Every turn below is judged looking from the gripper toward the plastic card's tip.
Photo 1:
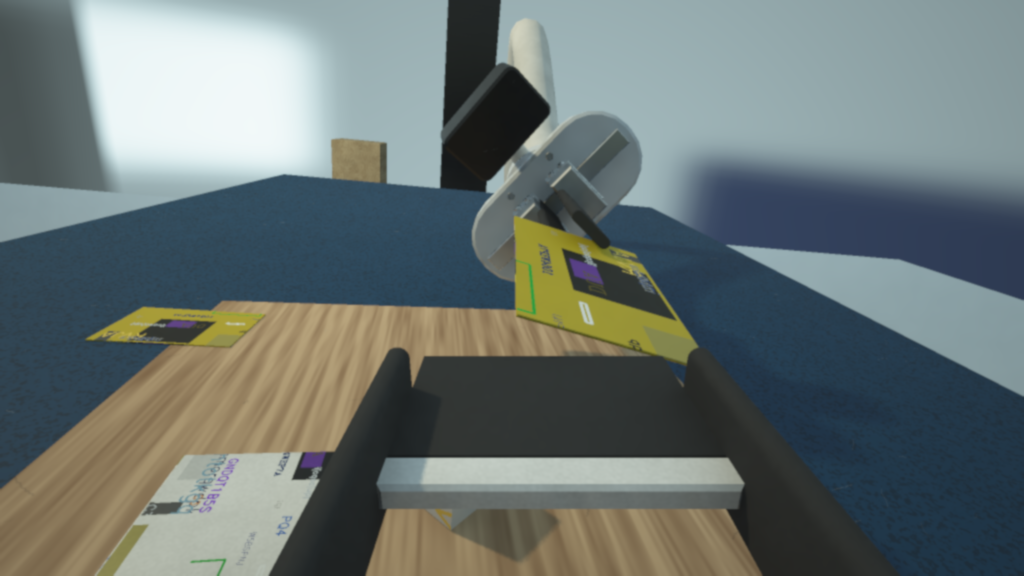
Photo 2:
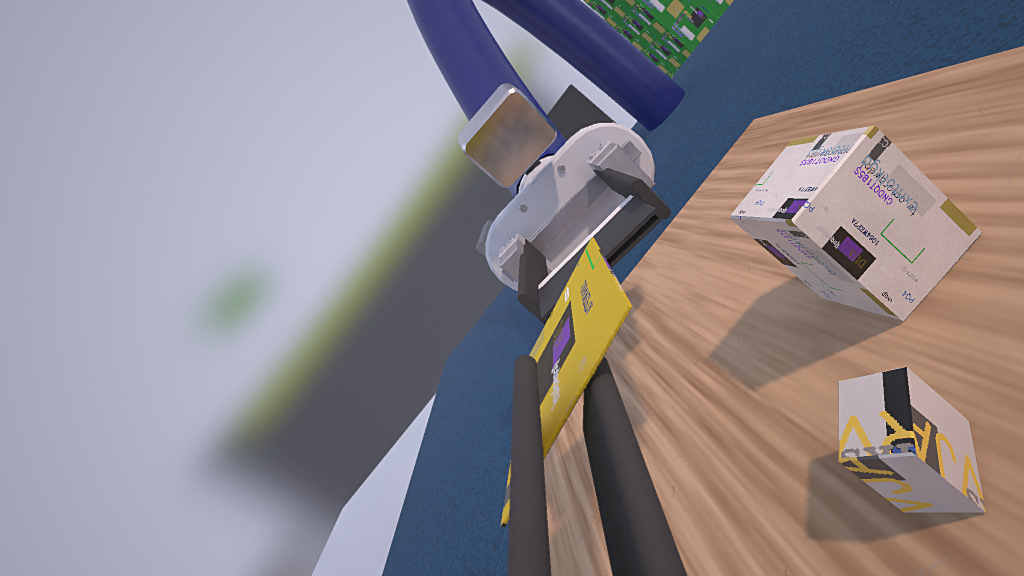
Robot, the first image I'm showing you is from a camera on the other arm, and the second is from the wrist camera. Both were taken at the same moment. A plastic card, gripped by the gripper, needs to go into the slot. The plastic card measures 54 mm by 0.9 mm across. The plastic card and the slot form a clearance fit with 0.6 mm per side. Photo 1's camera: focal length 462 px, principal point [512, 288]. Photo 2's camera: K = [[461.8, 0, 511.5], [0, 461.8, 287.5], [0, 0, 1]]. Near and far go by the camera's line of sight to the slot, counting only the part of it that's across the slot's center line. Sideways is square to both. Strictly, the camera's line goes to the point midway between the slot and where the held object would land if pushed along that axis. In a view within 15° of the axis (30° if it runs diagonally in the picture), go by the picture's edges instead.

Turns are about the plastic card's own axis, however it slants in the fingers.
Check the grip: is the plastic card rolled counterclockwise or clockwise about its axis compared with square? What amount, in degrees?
clockwise, 26°
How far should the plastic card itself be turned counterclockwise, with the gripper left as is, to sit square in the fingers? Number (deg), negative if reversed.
+26
